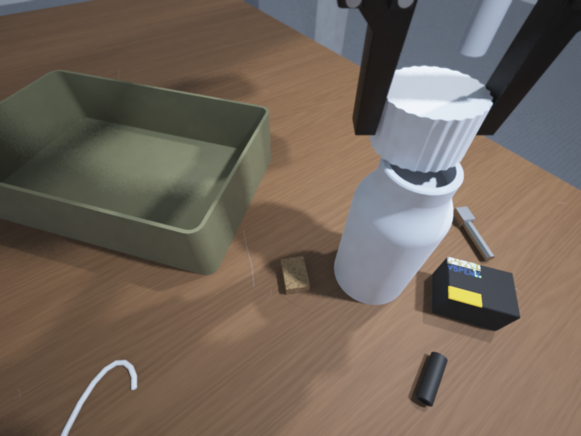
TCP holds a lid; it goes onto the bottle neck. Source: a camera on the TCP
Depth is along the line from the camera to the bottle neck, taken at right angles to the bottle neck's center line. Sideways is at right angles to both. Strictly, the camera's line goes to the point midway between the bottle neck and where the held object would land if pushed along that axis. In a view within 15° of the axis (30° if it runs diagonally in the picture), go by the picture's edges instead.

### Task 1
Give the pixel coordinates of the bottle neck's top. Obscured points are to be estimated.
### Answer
(422, 164)
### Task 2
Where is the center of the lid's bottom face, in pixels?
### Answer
(415, 141)
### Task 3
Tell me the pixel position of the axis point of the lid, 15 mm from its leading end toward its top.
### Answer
(426, 113)
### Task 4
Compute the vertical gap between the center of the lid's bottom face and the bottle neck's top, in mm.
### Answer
1.2 mm
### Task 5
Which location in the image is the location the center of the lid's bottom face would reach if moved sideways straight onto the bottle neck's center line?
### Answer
(423, 162)
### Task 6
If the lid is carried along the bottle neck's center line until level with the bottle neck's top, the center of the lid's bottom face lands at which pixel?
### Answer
(414, 143)
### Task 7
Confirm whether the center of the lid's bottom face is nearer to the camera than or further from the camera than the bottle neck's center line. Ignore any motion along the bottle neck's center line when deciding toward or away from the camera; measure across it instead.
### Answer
Further
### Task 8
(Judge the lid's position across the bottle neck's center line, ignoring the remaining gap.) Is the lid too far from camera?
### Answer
Yes
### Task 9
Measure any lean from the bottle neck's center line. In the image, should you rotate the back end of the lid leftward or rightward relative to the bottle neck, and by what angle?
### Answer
Rightward, 3°
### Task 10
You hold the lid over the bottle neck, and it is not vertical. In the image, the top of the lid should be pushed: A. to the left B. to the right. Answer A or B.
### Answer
B
